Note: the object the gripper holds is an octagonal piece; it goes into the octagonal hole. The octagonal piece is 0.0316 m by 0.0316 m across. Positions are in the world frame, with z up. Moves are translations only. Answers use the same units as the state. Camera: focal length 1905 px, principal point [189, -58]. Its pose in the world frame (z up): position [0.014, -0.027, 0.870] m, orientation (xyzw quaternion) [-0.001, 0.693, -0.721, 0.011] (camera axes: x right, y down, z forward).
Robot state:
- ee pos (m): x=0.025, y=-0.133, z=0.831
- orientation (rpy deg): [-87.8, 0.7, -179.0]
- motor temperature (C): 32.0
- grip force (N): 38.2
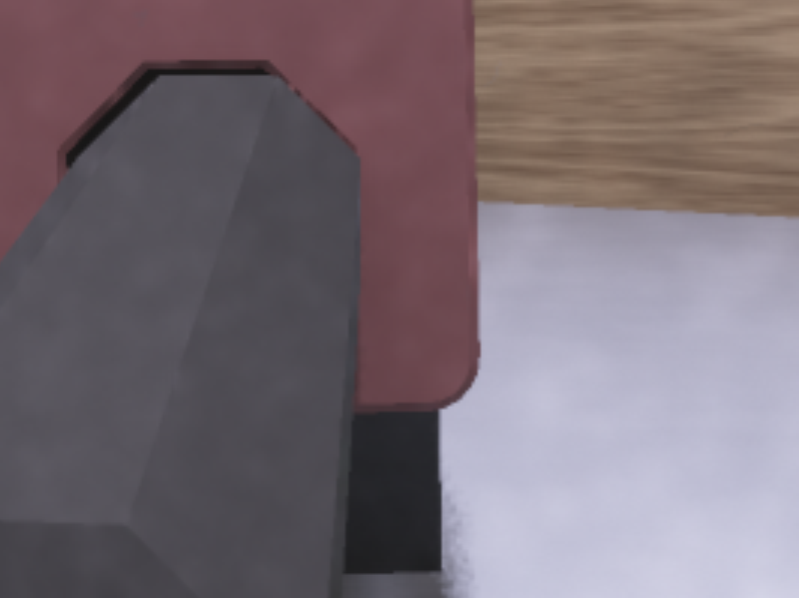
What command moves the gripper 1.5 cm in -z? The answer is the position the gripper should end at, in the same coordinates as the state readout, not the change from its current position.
x=0.025, y=-0.133, z=0.816
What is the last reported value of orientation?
[-87.8, 0.7, -179.0]
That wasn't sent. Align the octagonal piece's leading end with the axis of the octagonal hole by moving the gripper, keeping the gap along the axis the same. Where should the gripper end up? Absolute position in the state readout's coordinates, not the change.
x=0.026, y=-0.133, z=0.831
